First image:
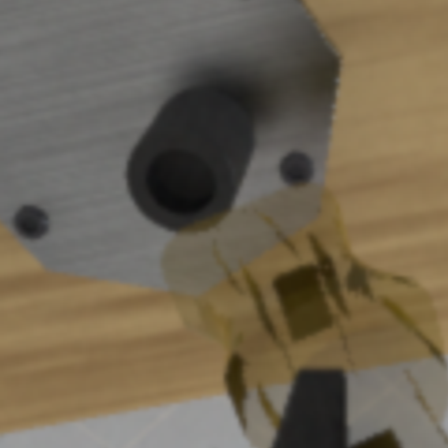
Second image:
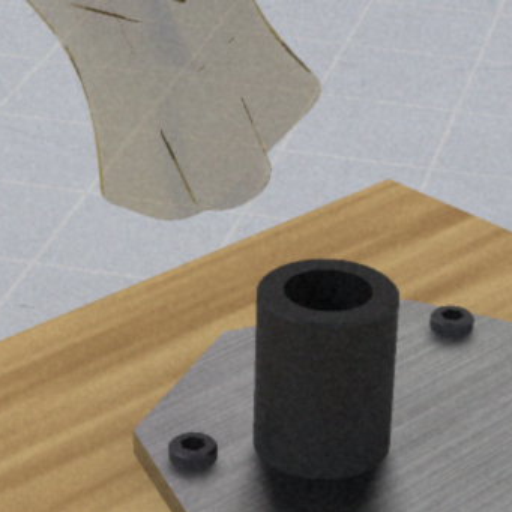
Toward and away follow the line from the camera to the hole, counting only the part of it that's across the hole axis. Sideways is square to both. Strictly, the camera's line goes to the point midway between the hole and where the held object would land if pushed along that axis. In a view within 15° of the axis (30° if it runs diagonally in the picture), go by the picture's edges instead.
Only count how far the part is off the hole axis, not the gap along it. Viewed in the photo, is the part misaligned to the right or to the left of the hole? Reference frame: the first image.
Right
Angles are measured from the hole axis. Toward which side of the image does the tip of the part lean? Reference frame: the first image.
Left
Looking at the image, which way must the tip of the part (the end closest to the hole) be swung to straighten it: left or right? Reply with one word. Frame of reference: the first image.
right
